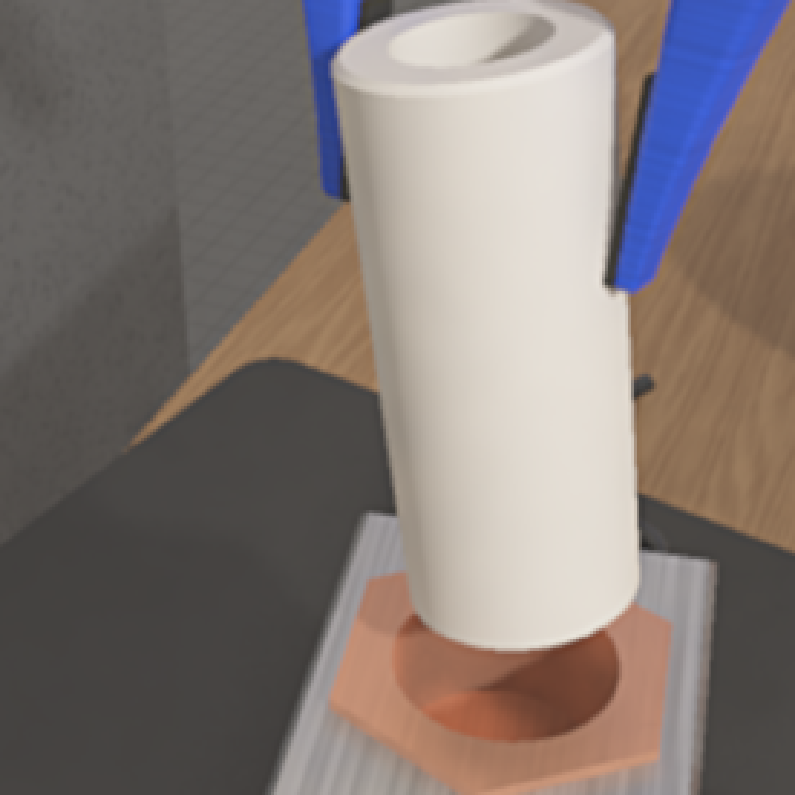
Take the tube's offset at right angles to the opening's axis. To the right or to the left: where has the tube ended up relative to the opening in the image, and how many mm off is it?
To the right, 1.5 mm
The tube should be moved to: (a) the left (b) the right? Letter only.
a
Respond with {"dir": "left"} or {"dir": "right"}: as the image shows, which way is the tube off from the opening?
{"dir": "right"}
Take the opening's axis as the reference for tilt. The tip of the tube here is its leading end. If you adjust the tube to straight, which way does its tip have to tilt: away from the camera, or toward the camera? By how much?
Away from the camera, 5 degrees
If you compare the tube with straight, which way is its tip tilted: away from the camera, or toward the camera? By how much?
Toward the camera, 5 degrees
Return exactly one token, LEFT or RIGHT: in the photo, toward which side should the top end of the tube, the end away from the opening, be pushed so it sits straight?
RIGHT
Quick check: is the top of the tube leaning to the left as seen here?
Yes.
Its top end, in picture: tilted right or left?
left
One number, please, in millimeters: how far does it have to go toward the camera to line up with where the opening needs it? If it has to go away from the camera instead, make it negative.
+2.2 mm
